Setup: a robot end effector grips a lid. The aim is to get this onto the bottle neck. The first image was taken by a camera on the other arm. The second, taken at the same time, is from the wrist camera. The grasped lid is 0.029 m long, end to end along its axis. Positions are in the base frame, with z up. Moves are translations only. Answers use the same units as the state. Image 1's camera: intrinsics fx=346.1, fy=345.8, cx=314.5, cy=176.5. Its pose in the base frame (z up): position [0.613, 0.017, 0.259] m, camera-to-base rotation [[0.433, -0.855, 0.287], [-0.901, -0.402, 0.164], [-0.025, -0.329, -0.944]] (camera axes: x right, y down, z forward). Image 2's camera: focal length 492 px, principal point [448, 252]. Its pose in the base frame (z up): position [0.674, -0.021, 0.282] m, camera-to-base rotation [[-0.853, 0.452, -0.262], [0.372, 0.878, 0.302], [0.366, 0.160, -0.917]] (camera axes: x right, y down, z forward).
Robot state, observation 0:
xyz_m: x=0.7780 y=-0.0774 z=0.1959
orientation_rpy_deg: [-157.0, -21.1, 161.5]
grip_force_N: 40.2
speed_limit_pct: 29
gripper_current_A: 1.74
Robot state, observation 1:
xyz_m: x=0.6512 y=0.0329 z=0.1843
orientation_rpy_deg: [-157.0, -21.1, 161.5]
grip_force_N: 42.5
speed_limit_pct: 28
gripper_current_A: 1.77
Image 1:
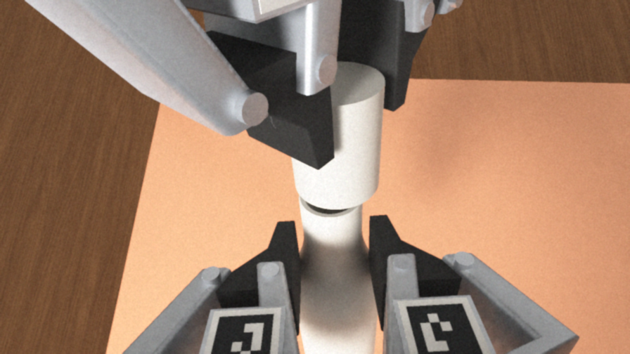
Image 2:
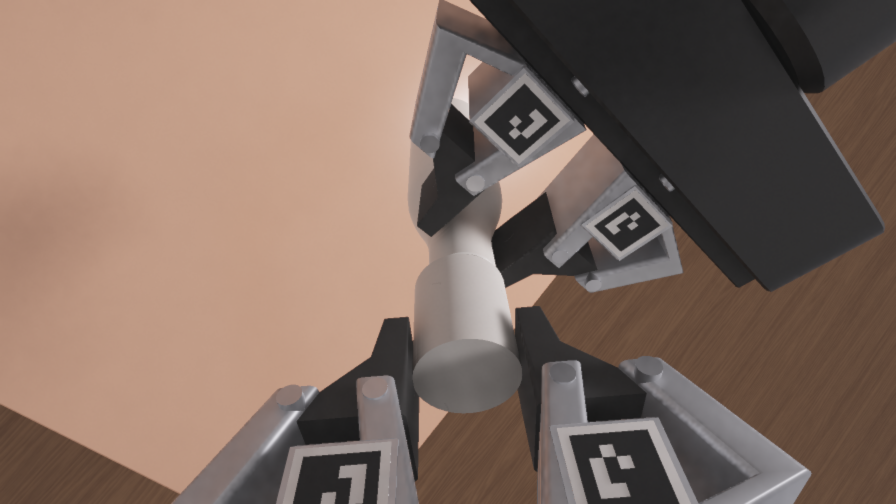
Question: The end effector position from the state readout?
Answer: x=0.6512 y=0.0329 z=0.1843
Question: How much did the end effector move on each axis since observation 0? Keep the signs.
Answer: x=-0.1268 y=0.1103 z=-0.0116
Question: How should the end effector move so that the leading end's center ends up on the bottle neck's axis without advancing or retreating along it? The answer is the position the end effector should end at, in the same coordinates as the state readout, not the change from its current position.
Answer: x=0.6503 y=0.0346 z=0.1843
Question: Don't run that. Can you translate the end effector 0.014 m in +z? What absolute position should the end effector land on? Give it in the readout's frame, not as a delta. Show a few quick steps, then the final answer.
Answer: Now at x=0.6512 y=0.0329 z=0.1843
Move by x=0.0000 y=0.0000 z=0.0140
x: 0.6512 + 0.0000 = 0.6512
y: 0.0329 + 0.0000 = 0.0329
z: 0.1843 + 0.0140 = 0.1983
Answer: x=0.6512 y=0.0329 z=0.1983
